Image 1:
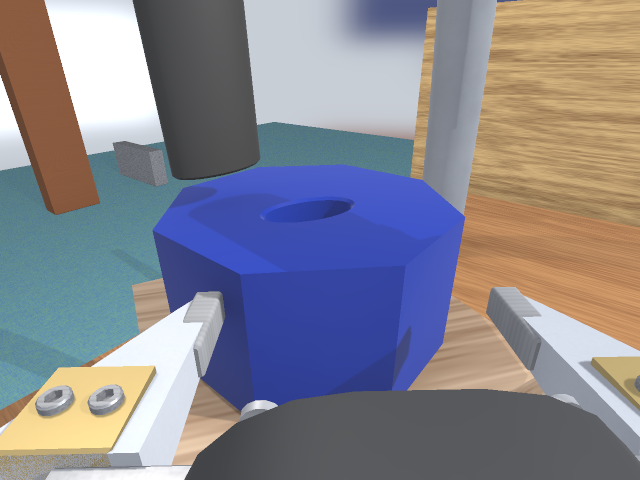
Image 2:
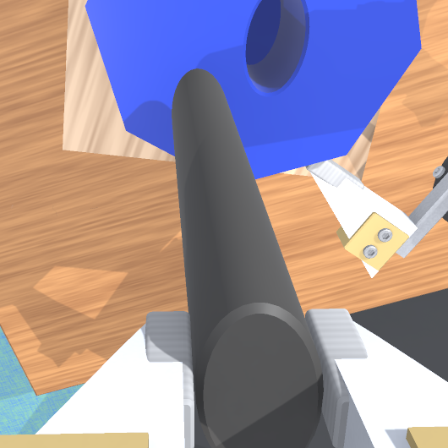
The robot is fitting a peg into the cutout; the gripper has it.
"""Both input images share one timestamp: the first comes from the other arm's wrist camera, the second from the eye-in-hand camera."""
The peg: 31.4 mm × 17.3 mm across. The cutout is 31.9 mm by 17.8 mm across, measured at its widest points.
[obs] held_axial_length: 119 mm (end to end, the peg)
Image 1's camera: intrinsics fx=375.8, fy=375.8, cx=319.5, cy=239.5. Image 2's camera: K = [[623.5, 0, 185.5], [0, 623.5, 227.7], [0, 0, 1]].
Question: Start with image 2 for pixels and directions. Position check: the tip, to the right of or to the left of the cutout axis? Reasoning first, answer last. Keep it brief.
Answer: Tip at [200, 119], cutout at [275, 42]
Gap along the axis ≈ 11.8 mm
Pushed straight in, it lands at [198, 109]
Its miss has a component of 74.8 px left
Scale that way ≈ 3.2 px/mm
Offset = 74.8 / 3.2 = 23.4 mm
=> left
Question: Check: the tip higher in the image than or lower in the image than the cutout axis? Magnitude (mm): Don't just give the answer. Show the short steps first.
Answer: Tip at [200, 119], cutout at [275, 42]
Gap along the axis ≈ 11.8 mm
Pushed straight in, it lands at [198, 109]
Its miss has a component of 66.9 px toward the bottom of the picture
Scale that way ≈ 3.23 px/mm
Offset = 66.9 / 3.23 = 20.7 mm
=> lower, 20.7 mm
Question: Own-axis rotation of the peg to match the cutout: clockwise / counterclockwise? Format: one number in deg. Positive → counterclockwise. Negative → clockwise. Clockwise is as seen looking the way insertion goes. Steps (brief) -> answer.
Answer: Across its tip, its midline runs from [175, 122] to [225, 116]
Matched to the cutout, that would run from [175, 117] to [225, 122]
So it's rolled about 13° counterclockwise
=> -13
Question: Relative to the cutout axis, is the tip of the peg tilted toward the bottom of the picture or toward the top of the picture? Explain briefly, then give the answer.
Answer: Tip at [200, 119]
50 mm back along its center line: [215, 188]
If it were straight, that would be at [211, 179]
The difference has a component of 9.0 px toward the bottom of the picture
At about 4.05 px/mm, that's 9.0 / 4.05 = 2.2 mm
Its rear end leans asin(2.2 / 50) = 3° that way, so its tip points toward the top of the picture
=> up
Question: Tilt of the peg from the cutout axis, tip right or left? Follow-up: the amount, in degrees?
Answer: left, 1°
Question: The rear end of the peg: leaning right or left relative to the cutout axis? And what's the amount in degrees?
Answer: right, 1°
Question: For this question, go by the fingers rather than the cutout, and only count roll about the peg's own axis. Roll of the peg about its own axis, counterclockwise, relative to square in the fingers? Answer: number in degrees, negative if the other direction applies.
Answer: 5
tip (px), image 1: [219, 168]
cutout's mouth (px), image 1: [309, 208]
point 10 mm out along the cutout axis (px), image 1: [308, 179]
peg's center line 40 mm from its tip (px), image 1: [197, 33]
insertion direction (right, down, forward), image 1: [0.00, 0.90, 0.44]
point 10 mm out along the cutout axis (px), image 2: [281, 47]
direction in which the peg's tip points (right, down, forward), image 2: [-0.05, -0.47, 0.88]
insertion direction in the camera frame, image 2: [-0.03, -0.43, 0.90]
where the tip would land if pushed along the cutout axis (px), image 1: [223, 201]
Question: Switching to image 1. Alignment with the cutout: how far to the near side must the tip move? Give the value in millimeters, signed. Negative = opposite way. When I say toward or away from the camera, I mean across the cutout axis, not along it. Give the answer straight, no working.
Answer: 11.8
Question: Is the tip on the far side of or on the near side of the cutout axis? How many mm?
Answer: far side, 11.8 mm
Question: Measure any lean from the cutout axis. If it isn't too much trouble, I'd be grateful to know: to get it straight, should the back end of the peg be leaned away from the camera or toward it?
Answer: Away
